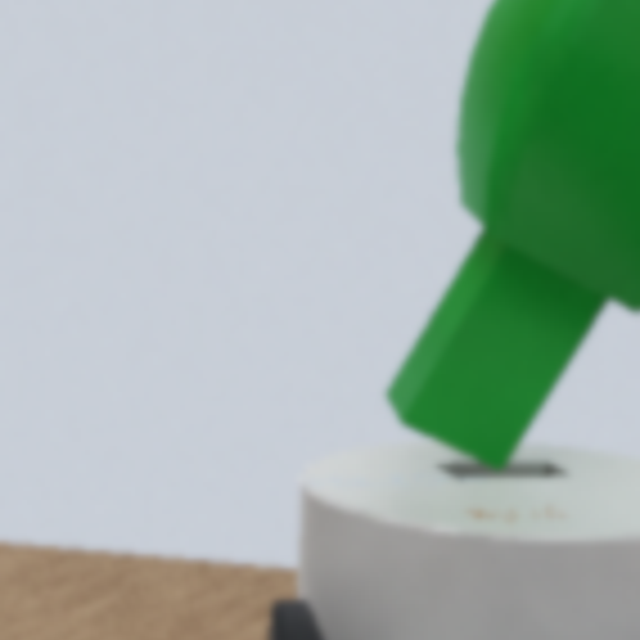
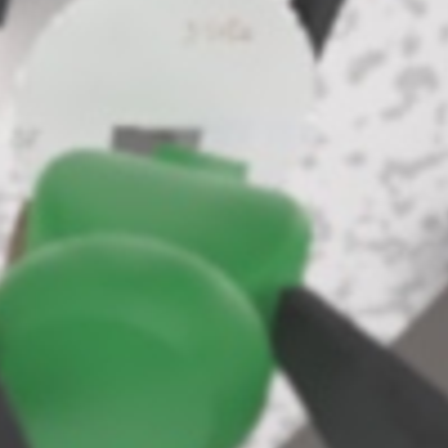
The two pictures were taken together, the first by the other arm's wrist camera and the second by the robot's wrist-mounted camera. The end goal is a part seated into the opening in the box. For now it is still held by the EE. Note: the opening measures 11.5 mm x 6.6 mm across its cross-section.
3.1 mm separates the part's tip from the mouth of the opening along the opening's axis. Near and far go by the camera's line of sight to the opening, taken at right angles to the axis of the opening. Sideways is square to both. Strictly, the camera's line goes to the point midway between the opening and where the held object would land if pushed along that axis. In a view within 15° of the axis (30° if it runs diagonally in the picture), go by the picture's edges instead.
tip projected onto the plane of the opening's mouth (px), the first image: [440, 467]
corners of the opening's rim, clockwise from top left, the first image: [431, 463], [545, 460], [574, 476], [456, 479]
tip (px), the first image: [442, 434]
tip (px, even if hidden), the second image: [201, 176]
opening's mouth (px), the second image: [154, 150]
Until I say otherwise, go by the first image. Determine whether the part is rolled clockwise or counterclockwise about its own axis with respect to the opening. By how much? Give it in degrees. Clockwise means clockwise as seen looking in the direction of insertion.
2° clockwise
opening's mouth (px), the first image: [502, 469]
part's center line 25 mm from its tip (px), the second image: [177, 233]
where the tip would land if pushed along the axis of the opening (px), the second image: [194, 162]
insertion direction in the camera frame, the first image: [0.02, 0.95, 0.31]
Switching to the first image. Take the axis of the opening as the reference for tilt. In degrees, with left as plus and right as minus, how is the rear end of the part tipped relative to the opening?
-28°
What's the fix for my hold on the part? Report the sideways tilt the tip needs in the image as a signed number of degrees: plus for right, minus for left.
28°
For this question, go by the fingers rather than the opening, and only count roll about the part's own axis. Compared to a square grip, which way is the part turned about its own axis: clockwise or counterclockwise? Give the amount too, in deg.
4° clockwise
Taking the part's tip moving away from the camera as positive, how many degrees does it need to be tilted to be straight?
-6°
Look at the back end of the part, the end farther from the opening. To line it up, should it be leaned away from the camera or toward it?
Away
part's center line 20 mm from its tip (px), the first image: [556, 245]
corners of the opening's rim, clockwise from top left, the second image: [112, 125], [203, 128], [194, 175], [104, 173]
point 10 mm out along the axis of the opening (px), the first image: [507, 359]
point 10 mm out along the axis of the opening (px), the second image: [175, 196]
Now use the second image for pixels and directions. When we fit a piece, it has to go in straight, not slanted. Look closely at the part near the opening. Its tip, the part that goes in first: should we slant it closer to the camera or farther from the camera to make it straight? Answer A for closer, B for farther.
A
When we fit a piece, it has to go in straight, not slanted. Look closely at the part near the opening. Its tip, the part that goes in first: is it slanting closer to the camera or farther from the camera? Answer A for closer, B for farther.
B
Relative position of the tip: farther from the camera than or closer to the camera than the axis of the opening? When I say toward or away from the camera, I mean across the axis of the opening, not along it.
farther
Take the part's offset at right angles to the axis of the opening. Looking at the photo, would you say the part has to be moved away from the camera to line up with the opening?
No
